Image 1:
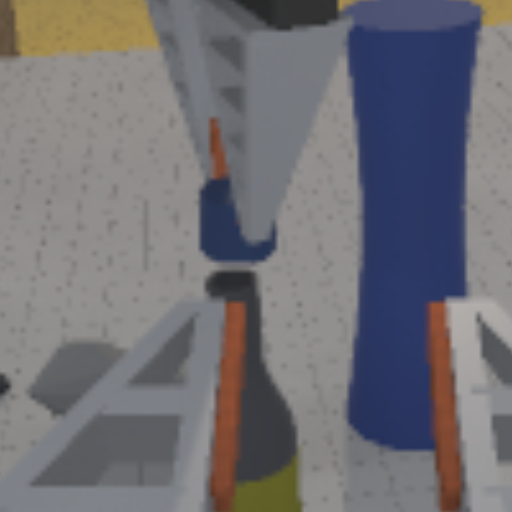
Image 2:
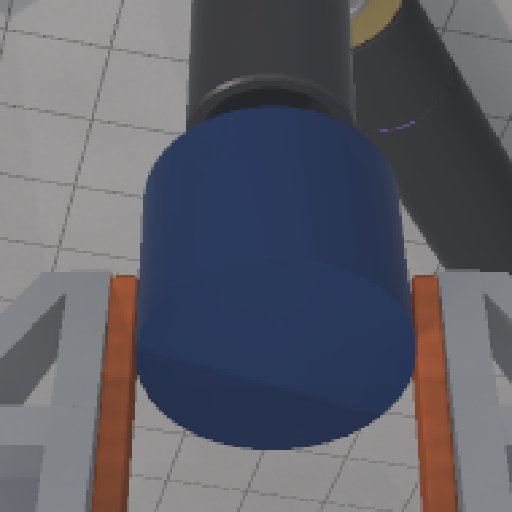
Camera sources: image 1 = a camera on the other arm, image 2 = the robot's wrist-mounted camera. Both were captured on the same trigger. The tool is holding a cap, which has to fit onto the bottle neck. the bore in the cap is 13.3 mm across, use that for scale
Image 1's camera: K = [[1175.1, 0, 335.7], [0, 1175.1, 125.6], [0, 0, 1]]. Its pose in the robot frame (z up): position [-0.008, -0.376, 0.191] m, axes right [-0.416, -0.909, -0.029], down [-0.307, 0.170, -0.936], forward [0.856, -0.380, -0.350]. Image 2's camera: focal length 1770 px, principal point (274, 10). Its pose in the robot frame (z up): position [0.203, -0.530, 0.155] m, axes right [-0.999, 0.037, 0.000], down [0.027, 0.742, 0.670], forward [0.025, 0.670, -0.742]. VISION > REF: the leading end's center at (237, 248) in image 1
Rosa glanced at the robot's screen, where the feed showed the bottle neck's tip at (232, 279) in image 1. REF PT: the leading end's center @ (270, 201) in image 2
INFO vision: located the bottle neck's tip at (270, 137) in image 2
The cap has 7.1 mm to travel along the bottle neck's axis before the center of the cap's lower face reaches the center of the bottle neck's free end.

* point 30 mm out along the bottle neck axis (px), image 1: (223, 148)
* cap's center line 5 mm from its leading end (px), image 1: (238, 226)
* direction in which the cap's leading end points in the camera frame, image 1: [-0.06, 0.94, 0.34]
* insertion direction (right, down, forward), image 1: [0.03, 0.94, 0.35]
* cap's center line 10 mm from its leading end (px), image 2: (275, 318)
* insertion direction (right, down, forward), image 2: [0.00, -0.67, 0.74]
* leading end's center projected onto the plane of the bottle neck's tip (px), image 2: (271, 120)
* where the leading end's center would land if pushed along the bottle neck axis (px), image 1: (239, 278)
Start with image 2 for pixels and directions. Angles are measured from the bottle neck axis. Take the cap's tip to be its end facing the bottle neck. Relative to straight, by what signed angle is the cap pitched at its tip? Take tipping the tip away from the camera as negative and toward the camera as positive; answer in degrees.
-5°
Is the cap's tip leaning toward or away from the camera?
It's leaning away from the camera.
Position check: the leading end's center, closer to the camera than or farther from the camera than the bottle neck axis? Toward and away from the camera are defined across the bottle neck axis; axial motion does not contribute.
closer
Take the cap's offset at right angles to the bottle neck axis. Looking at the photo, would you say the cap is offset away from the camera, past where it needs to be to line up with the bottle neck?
No
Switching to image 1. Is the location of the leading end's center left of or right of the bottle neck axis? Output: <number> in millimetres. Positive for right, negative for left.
1.6
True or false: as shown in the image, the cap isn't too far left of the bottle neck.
True
